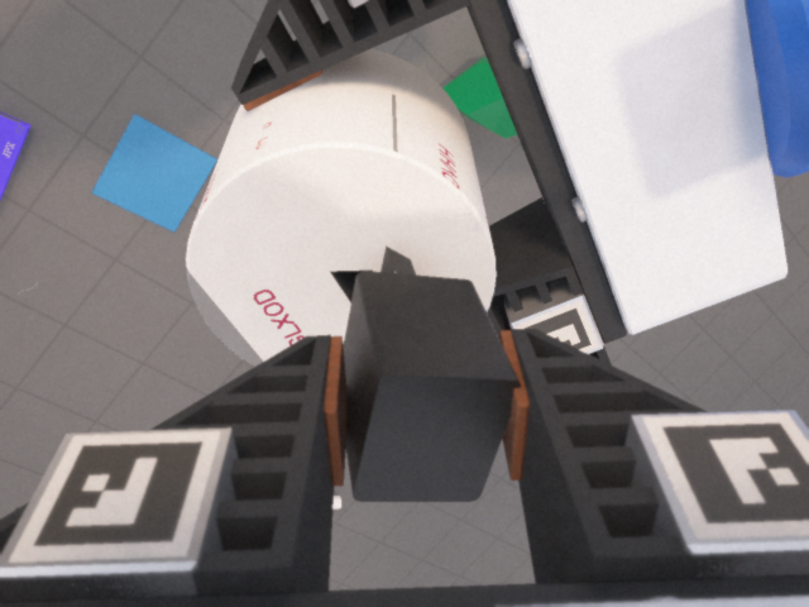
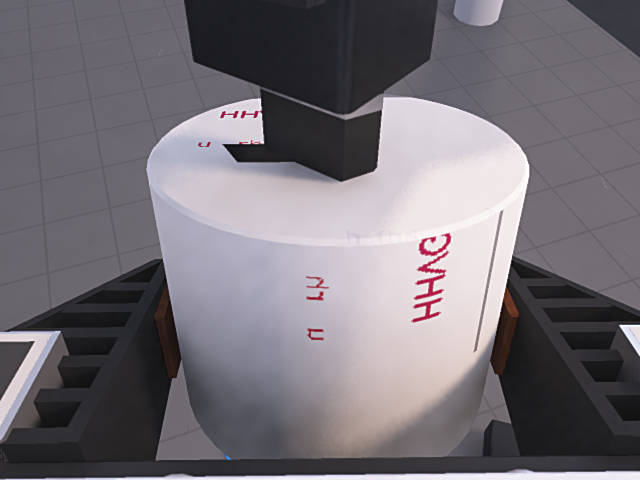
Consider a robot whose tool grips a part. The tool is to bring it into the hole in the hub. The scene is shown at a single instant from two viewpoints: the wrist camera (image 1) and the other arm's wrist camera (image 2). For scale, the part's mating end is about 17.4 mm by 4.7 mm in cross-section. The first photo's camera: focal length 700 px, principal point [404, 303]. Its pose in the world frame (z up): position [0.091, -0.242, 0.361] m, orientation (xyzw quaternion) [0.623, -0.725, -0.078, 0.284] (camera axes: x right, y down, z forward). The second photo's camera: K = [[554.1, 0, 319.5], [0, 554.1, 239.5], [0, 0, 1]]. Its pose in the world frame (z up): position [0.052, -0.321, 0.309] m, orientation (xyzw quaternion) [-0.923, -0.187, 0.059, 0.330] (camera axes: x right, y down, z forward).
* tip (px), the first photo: [389, 288]
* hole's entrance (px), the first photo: [373, 305]
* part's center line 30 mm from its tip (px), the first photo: [422, 402]
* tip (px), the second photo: [312, 158]
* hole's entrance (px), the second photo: [291, 152]
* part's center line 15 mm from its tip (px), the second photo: [312, 49]
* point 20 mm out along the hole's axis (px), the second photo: [285, 1]
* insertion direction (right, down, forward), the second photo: [0.01, 0.85, 0.52]
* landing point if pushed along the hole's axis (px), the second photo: [312, 165]
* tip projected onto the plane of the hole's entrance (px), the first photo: [389, 284]
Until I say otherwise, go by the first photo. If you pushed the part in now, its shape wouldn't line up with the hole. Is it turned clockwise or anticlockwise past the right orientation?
It's turned clockwise past it.
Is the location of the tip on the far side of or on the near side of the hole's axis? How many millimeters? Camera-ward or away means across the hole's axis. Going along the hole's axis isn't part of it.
near side, 4.9 mm
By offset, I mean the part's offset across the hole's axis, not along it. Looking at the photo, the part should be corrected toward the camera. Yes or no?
No
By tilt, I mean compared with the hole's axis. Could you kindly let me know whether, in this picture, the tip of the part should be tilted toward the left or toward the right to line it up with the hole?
The tip should be tilted toward the right.
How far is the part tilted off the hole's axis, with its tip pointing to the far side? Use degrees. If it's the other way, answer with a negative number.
5
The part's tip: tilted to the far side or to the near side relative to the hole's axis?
far side
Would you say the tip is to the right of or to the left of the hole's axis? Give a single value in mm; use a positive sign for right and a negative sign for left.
2.8
